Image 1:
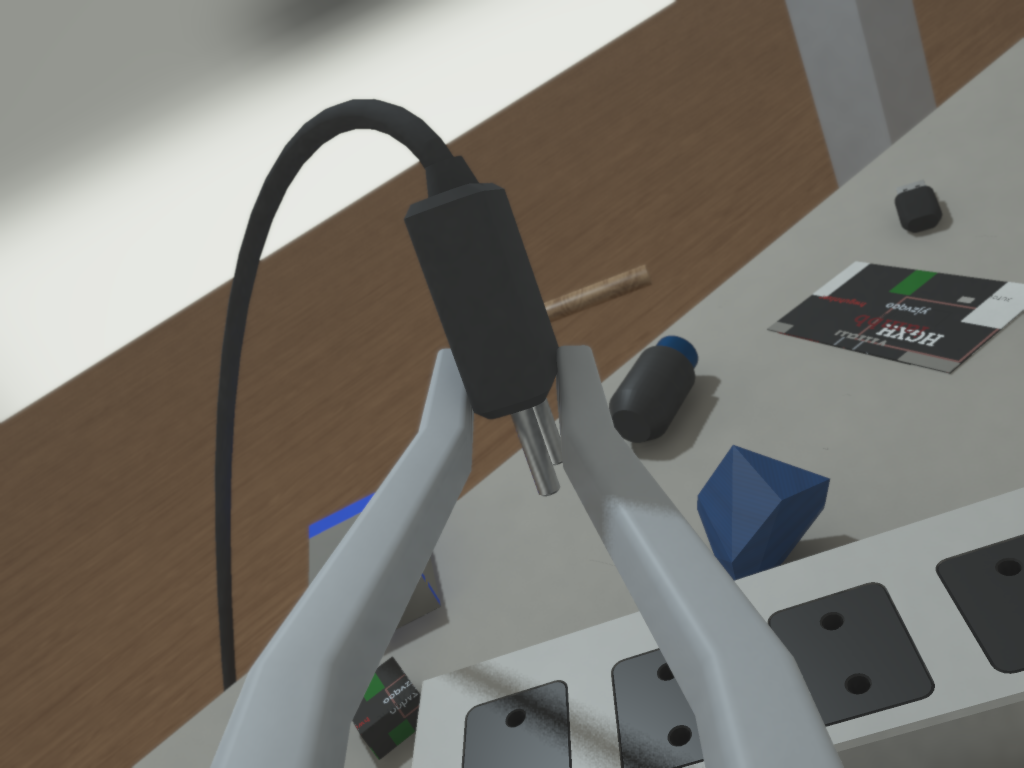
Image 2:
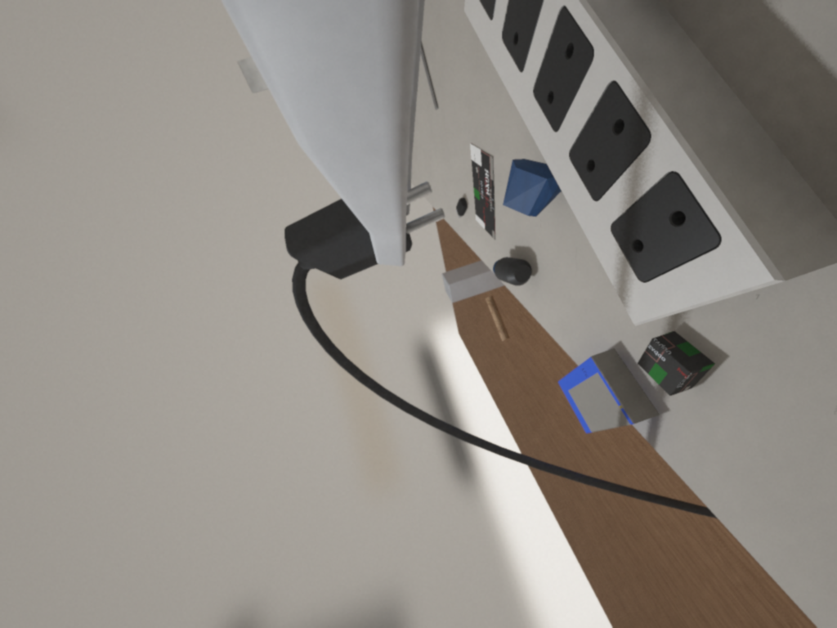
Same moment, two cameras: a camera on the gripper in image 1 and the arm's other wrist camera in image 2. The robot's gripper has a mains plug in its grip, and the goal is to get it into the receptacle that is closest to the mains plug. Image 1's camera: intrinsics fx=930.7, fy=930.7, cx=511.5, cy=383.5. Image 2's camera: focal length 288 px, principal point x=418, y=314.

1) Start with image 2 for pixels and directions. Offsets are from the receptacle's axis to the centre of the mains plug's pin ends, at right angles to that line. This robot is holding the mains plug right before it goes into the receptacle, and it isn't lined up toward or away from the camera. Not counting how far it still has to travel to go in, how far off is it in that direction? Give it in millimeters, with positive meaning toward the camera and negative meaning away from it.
+1 mm
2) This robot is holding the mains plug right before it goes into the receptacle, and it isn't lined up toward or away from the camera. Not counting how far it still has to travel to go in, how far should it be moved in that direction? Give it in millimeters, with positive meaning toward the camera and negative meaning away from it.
-1 mm
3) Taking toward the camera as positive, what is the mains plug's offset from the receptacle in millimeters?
1 mm
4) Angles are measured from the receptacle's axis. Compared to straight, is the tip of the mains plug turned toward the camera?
Yes
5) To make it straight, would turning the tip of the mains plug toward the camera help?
No
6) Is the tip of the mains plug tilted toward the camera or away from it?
toward
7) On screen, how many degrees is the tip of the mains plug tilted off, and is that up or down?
6°, up
